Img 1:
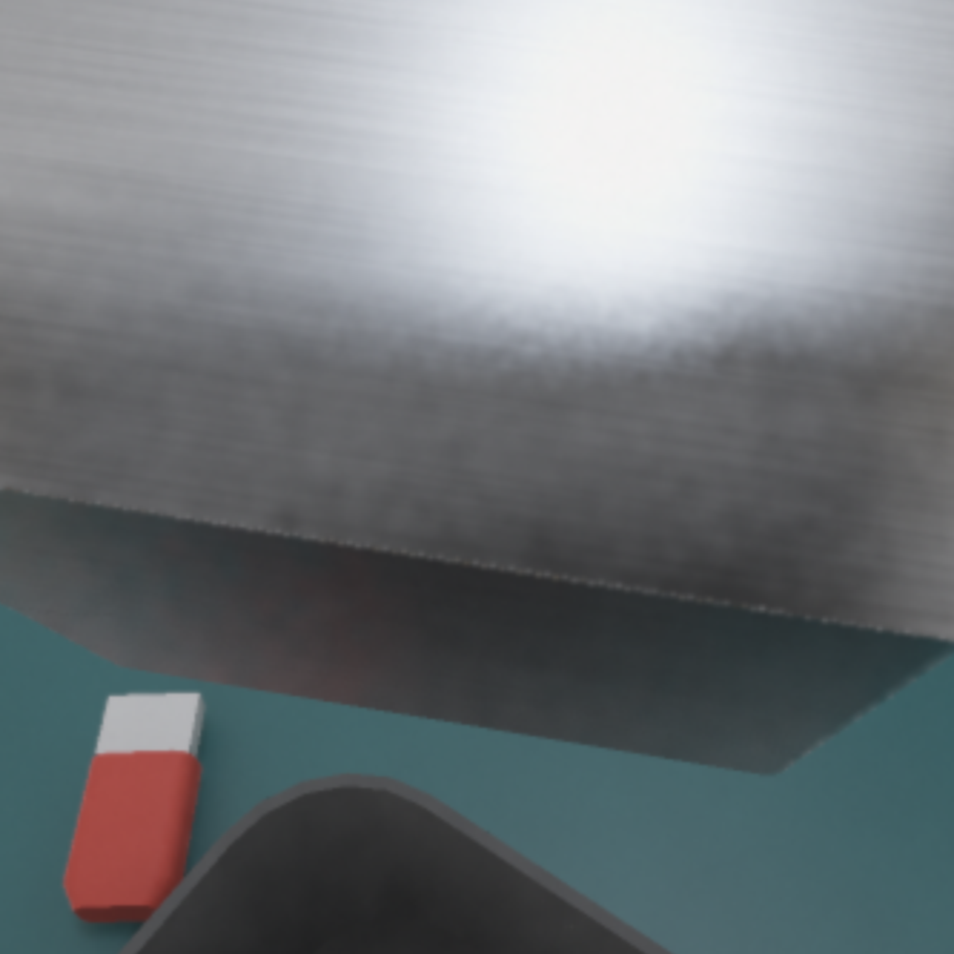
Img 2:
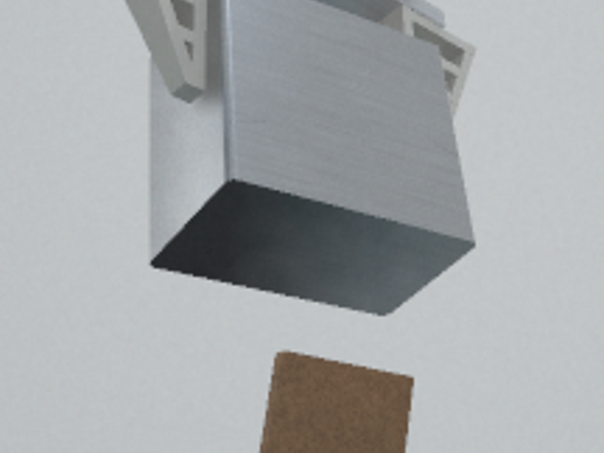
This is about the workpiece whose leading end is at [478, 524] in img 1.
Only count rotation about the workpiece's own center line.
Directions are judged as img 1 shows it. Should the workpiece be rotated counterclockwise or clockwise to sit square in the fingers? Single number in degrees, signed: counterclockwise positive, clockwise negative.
10
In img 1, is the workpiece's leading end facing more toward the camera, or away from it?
Away
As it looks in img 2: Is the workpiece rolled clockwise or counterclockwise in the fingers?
Counterclockwise
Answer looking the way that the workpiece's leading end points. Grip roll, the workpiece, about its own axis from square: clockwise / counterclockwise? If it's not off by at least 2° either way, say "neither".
Clockwise
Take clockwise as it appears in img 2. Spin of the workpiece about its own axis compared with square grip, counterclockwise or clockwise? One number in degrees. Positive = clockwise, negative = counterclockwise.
-10
